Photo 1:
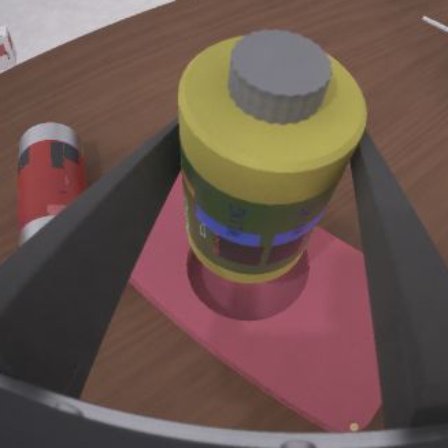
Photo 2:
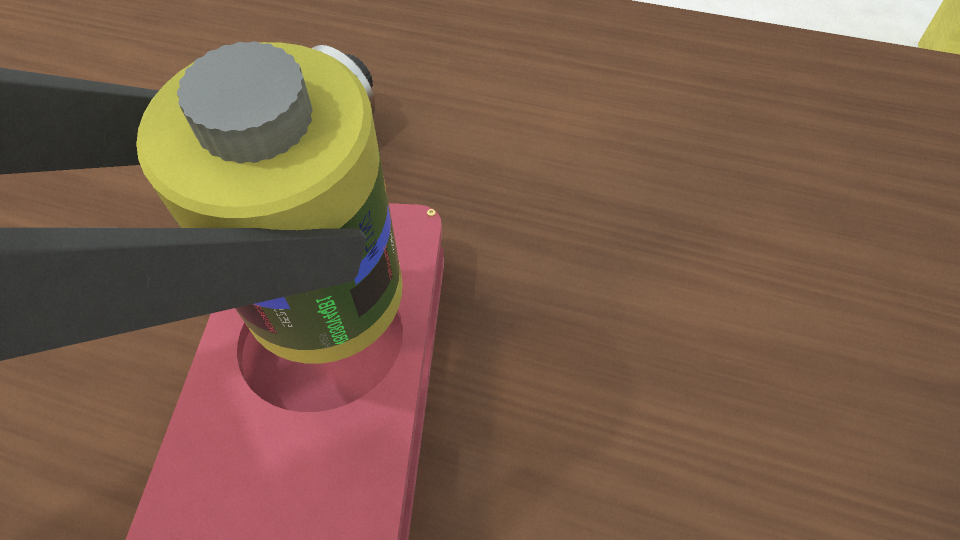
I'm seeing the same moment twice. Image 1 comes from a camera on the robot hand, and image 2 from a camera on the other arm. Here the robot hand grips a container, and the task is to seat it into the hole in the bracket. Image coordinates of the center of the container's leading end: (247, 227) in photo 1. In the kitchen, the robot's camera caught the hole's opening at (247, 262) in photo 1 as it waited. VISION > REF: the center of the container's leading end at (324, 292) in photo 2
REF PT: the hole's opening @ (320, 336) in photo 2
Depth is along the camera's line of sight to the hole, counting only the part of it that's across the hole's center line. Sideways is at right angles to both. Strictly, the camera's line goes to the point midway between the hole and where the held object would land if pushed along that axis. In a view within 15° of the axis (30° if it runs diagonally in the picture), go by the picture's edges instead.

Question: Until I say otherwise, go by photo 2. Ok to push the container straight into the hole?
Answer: No. Tilt the container's rear end 2 degrees right and 7 degrees to the far side, pivoting on its bottom. Move the container 6.9 mm left. Then push it straight in.
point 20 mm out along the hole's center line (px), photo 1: (246, 246)
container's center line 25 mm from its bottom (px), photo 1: (251, 203)
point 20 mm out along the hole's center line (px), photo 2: (311, 310)
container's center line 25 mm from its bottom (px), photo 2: (310, 259)
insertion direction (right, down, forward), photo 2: [0.00, 0.61, 0.79]
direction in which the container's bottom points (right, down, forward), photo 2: [-0.01, 0.50, 0.87]
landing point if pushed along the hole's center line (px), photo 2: (336, 329)
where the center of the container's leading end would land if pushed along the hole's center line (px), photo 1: (248, 251)
